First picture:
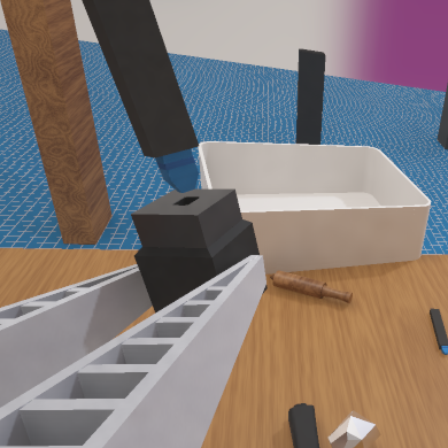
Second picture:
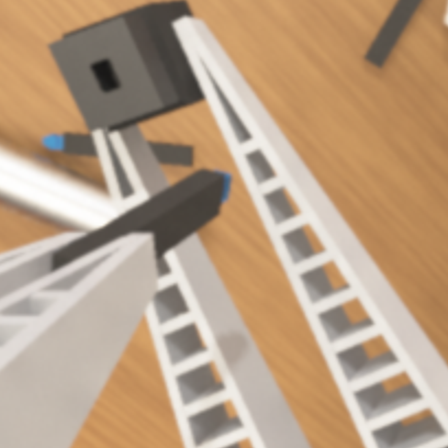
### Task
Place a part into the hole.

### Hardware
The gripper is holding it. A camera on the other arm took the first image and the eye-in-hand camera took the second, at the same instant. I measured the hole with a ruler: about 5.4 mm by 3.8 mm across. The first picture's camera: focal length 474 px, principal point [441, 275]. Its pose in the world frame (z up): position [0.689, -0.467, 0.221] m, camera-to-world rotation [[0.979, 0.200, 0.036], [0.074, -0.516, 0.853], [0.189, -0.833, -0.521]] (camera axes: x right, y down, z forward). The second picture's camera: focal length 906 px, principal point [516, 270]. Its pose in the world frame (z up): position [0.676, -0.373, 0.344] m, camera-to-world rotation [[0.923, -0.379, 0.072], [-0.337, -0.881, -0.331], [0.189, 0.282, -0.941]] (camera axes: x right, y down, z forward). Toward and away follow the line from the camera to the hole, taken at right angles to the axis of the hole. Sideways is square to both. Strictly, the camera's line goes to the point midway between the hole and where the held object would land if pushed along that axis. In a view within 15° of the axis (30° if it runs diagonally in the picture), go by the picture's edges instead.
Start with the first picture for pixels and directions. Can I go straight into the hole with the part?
No. Tilt the part's back end 4° right and 2° to the near side, pivoting on its tip. Roll it 33° counterclockwise, as seen from its back end. Shift the part 1 mm left and 29 mm to the far side. Then guide it straight in.
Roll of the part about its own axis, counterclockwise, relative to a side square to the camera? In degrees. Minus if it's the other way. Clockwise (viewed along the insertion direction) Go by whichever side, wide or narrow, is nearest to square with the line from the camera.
21
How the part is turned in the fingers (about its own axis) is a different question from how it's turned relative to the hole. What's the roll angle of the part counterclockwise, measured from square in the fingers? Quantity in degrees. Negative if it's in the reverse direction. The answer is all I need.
-14
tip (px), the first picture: [186, 190]
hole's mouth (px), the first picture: [186, 200]
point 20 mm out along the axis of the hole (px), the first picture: [158, 108]
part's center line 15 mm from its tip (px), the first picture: [152, 97]
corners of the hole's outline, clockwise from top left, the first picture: [171, 205], [184, 196], [200, 196], [187, 205]
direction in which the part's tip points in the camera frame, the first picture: [0.10, 0.87, 0.48]
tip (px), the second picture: [227, 181]
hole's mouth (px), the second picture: [105, 76]
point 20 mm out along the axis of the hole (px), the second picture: [48, 91]
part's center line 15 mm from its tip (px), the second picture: [189, 205]
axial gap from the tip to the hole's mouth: 11 mm
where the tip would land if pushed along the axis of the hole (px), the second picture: [245, 167]
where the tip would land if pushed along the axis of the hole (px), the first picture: [203, 246]
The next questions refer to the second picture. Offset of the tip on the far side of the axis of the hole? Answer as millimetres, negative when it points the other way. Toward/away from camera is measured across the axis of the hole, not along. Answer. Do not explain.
-15
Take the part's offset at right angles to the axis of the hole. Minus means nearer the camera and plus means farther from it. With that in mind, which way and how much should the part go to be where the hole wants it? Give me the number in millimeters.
+15 mm
